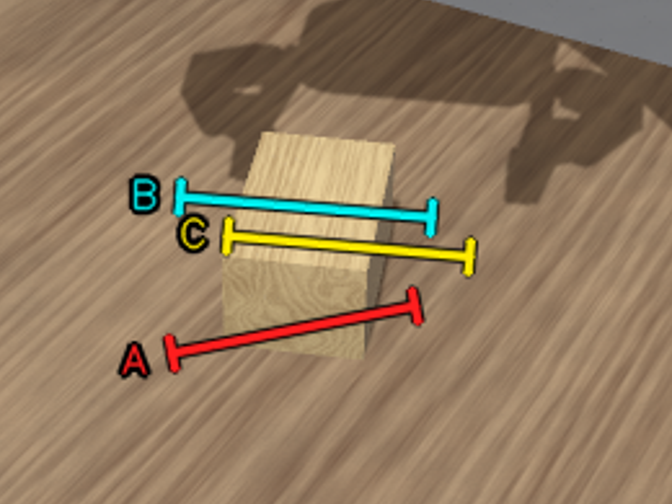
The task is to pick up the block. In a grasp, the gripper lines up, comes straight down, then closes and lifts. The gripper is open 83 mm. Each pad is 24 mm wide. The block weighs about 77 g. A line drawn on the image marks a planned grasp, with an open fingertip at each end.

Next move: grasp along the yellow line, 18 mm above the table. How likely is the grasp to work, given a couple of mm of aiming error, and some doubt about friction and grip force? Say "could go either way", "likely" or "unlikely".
likely
